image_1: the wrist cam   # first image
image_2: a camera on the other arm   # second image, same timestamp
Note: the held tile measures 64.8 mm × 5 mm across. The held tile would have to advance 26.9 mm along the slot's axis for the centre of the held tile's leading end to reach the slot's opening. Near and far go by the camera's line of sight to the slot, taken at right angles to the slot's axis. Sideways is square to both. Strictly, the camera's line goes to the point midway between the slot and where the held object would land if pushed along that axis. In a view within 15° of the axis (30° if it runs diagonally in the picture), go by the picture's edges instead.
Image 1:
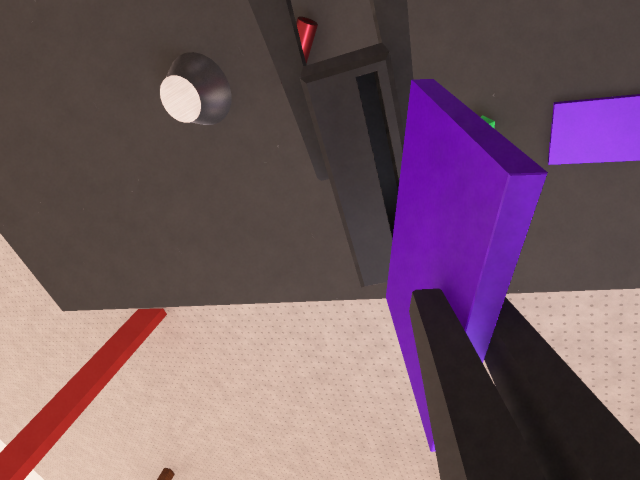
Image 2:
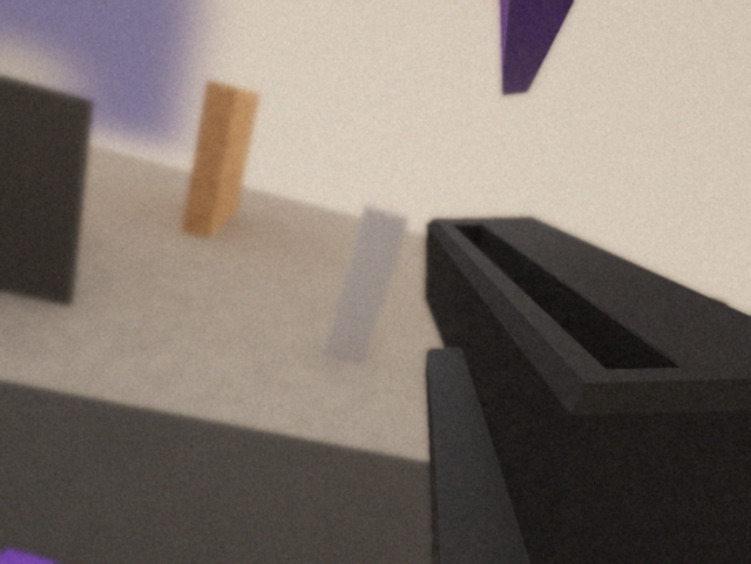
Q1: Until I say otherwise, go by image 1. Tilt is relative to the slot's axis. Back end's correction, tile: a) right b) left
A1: b

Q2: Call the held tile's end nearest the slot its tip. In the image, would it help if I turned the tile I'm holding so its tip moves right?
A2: Yes

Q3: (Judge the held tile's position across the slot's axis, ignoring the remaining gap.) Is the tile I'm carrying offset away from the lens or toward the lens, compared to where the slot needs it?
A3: It's offset toward the lens.

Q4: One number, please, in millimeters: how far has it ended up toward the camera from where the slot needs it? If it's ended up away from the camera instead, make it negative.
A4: +3.0 mm

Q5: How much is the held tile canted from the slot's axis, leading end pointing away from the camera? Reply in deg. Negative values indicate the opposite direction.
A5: -4

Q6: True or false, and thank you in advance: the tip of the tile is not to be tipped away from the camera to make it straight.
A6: False

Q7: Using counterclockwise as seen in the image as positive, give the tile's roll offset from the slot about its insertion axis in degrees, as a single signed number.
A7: -16

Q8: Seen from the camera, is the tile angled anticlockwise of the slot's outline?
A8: No

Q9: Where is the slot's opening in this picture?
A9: (388, 176)

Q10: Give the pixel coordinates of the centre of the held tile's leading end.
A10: (405, 205)

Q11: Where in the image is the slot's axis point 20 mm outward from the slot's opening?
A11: (397, 205)

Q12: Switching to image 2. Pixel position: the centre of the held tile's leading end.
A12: (524, 64)

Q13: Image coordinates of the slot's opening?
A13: (516, 263)

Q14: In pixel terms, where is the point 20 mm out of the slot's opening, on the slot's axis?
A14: (526, 122)

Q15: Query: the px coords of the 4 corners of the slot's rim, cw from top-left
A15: (453, 224), (481, 224), (681, 366), (607, 368)

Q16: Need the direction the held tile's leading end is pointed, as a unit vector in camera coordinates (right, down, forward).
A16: [0.09, 0.97, 0.22]

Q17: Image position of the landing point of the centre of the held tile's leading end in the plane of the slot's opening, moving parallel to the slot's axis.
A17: (510, 269)

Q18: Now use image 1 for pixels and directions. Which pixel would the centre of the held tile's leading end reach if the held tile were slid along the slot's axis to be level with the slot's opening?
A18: (392, 166)
